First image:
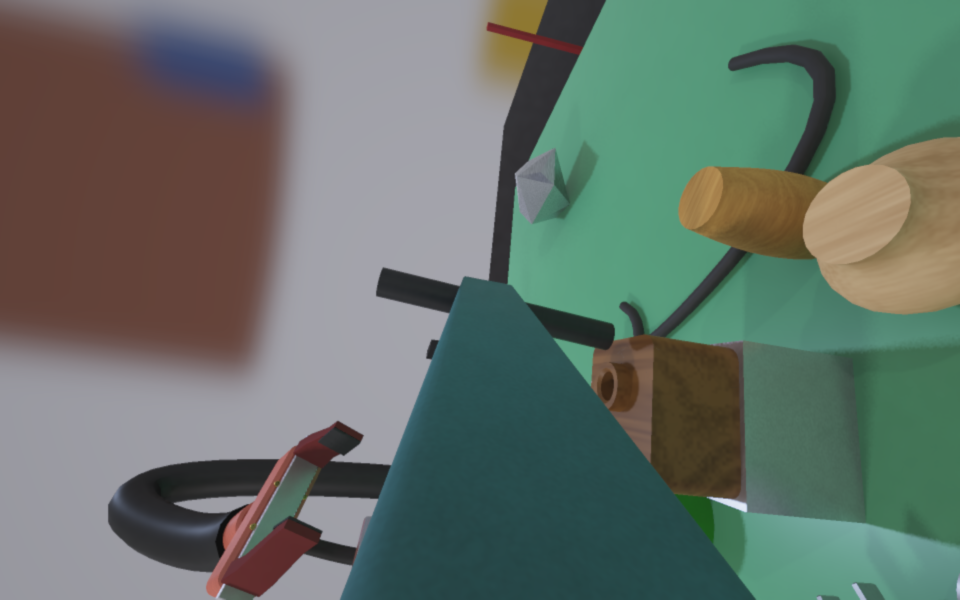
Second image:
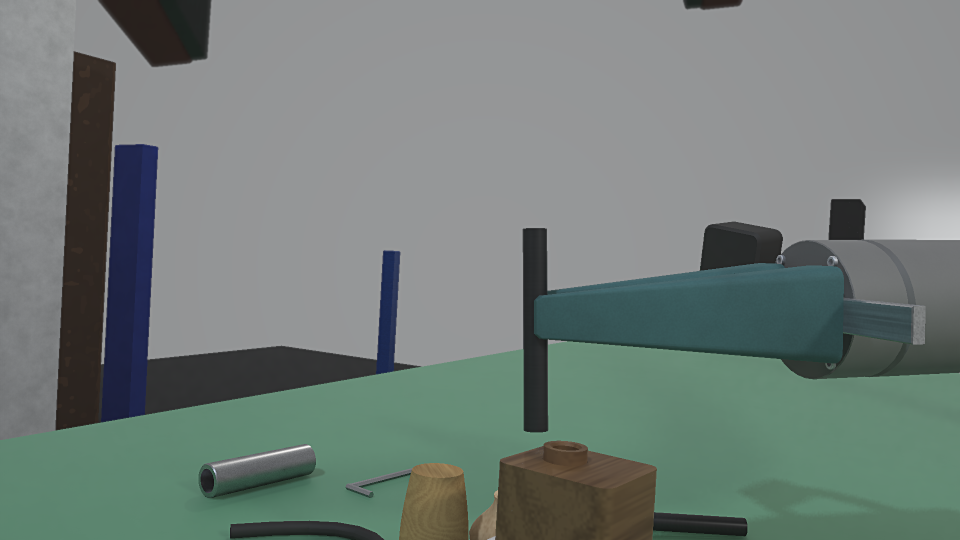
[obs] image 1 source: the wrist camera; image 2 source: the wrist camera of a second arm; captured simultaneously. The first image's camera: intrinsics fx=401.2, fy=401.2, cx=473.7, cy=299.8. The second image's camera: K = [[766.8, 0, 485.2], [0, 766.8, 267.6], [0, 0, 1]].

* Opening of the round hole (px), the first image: [605, 385]
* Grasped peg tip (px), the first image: [607, 336]
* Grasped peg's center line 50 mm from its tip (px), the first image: [467, 302]
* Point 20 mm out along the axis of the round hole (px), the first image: [550, 378]
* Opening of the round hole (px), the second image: [565, 446]
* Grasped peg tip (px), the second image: [535, 430]
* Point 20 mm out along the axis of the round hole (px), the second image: [569, 393]
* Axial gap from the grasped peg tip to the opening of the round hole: 2.3 mm
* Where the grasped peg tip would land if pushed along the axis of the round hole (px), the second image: [535, 436]
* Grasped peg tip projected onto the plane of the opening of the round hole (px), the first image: [613, 337]
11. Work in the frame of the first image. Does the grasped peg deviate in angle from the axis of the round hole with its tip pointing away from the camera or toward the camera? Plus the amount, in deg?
Toward, 0.6 degrees
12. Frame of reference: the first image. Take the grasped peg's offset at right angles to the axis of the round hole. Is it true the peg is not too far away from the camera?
Yes
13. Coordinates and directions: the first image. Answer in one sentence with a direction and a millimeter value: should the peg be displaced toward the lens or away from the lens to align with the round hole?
It should be displaced 2.4 mm away from the lens.
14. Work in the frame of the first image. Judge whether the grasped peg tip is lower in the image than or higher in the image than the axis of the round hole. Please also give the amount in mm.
Higher, 16.9 mm
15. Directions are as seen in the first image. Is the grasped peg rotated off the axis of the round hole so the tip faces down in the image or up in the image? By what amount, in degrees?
Down, 4.4 degrees
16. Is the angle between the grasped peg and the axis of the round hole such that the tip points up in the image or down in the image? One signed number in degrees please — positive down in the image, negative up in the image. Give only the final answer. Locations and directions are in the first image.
4.4
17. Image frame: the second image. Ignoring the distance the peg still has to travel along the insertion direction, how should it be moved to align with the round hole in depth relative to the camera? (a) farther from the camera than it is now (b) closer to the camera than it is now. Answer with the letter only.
b
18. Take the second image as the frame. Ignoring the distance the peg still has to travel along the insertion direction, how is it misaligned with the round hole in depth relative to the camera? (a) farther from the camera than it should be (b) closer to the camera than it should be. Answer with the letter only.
a
